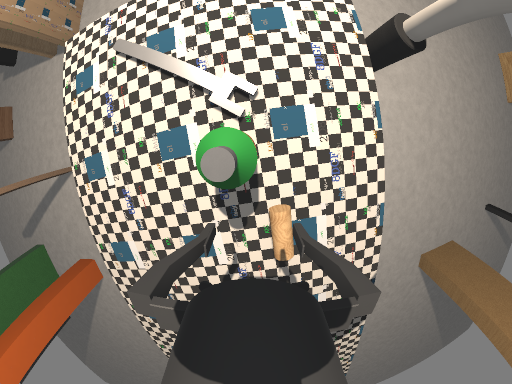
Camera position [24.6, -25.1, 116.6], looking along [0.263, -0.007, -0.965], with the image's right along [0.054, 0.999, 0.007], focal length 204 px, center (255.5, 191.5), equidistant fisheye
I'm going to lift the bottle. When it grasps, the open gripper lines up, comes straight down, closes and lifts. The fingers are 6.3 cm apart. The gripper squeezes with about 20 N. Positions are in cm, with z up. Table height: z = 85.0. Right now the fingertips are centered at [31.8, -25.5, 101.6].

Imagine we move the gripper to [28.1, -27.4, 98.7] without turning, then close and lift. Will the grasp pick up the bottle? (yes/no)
no

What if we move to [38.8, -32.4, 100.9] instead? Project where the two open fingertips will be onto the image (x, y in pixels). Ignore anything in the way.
[165, 284] and [222, 289]

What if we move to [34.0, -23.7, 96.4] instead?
[242, 225] and [300, 225]

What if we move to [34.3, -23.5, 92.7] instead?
[246, 215] and [295, 215]

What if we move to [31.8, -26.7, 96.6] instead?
[213, 208] and [273, 208]
